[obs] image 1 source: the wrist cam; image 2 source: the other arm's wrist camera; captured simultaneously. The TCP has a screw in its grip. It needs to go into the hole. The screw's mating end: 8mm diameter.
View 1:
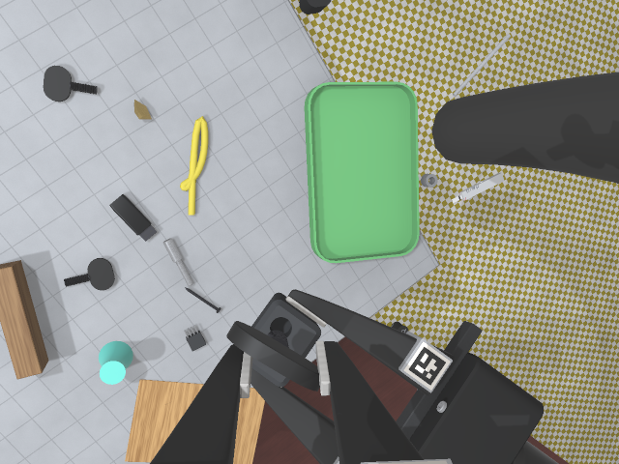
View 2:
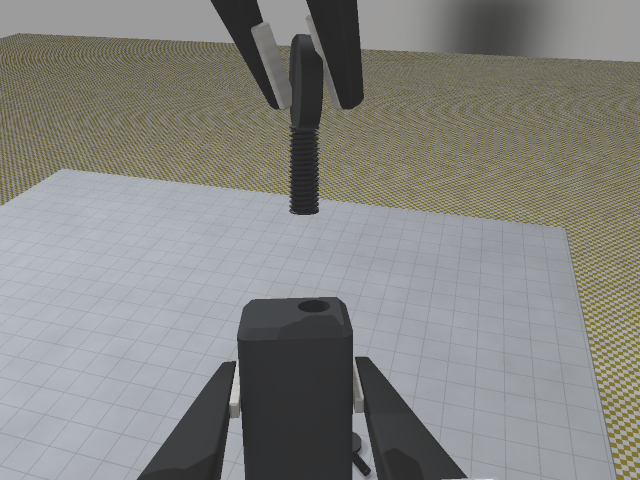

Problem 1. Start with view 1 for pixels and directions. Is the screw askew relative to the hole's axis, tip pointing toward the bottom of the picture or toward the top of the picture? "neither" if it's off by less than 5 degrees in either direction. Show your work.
Tip at (276, 341)
30 mm back along its center line: (276, 354)
If it were straight, that would be at (275, 355)
The difference has a component of 1.8 px toward the top of the picture
At about 3.49 px/mm, that's 1.8 / 3.49 = 0.5 mm
Its back end leans asin(0.5 / 30) = 1° that way, so its tip points toward the bottom of the picture
=> neither
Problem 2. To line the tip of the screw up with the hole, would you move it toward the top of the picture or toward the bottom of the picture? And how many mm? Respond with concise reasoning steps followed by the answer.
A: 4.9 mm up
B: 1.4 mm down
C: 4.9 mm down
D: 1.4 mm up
Tip at (276, 341), hole at (281, 328)
Gap along the axis ≈ 25.9 mm
Pushed straight in, it lands at (276, 331)
Its miss has a component of 3.6 px toward the bottom of the picture
Scale that way ≈ 2.52 px/mm
Offset = 3.6 / 2.52 = 1.4 mm
=> D
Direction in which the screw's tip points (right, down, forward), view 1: [-0.07, 0.09, 0.99]
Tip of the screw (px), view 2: (304, 212)
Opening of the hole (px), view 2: (314, 306)
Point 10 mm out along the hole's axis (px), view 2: (313, 271)
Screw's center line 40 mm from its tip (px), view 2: (304, 48)
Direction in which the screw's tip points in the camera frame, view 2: [-0.01, 0.97, 0.26]
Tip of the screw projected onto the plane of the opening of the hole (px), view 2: (305, 305)
